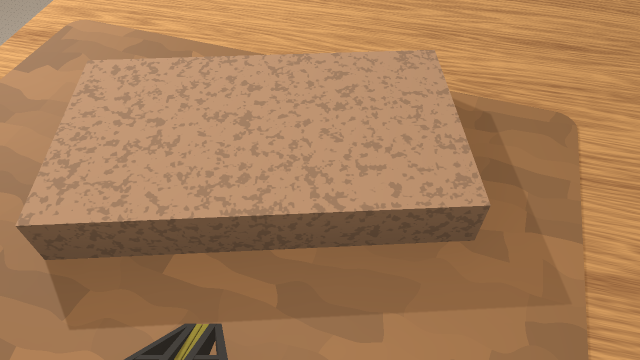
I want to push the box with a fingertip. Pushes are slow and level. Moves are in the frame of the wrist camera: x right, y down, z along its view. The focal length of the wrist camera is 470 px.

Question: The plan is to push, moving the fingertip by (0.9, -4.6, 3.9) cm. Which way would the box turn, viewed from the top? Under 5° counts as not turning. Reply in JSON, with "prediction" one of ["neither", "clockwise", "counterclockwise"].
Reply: {"prediction": "neither"}

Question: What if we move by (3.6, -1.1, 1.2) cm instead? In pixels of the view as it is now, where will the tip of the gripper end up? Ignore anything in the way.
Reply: (317, 285)

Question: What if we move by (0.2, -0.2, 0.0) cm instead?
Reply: (211, 323)

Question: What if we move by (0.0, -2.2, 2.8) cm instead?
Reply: (222, 246)
